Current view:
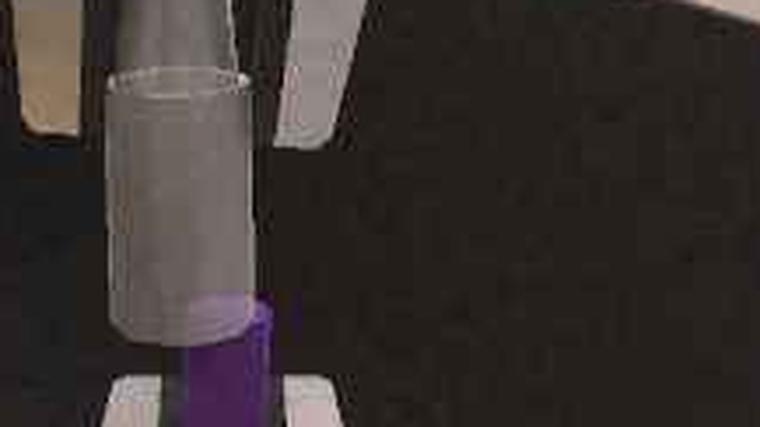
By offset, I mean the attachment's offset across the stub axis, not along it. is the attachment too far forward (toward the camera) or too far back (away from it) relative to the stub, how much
too far forward, 6 mm
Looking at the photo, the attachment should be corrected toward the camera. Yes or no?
No
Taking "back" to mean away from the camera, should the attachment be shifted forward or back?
back
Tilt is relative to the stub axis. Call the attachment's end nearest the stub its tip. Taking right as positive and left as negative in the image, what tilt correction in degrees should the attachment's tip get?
-4°
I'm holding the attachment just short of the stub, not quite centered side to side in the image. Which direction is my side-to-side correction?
Rightward.
